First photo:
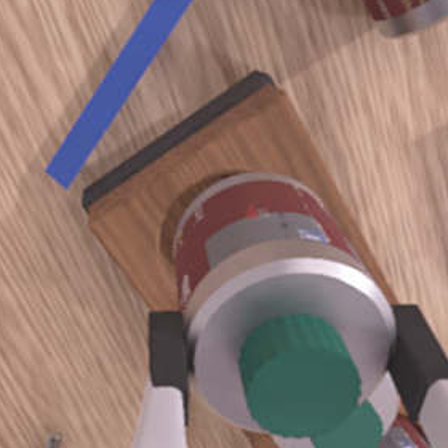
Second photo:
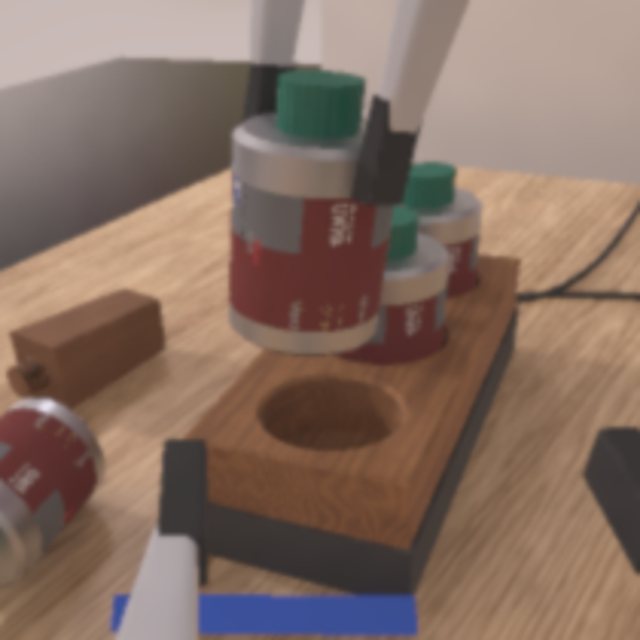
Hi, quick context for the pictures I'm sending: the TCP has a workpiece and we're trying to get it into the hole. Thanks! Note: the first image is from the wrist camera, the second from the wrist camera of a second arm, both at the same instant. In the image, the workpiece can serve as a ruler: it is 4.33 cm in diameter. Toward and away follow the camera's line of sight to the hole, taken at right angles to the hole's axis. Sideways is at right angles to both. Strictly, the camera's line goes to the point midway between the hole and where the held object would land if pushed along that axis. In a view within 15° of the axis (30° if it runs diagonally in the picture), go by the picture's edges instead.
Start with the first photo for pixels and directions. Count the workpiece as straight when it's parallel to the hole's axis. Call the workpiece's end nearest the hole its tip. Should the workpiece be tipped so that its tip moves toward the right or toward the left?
Its tip should move toward the left.
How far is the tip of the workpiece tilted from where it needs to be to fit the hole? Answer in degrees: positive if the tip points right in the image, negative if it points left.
+6°
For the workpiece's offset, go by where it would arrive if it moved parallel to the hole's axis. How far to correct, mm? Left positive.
5.4 mm
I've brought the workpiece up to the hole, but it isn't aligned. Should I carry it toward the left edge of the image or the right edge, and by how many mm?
The left edge, 5.4 mm
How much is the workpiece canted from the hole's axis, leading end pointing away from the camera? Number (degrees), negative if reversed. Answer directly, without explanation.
-2
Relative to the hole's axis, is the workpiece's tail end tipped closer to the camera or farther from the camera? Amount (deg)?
2° farther
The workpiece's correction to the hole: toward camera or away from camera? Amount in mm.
Away from camera, 8.8 mm.
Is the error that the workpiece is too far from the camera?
No
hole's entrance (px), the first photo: (228,242)
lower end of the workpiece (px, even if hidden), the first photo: (251,245)
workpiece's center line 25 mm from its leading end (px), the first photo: (266,288)
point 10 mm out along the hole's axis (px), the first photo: (233,253)
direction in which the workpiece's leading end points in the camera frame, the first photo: [0.00, -0.52, 0.86]
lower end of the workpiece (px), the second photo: (301,325)
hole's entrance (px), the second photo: (330,409)
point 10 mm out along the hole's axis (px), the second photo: (330,381)
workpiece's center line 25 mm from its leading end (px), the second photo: (308,242)
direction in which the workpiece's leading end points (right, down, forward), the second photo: [-0.03, 0.82, 0.57]
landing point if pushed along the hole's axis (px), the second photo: (304,419)
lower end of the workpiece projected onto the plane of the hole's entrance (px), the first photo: (229,212)
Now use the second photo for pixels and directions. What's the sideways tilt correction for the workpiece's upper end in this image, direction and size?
Left, 6°
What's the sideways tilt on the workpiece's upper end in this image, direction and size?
Right, 6°
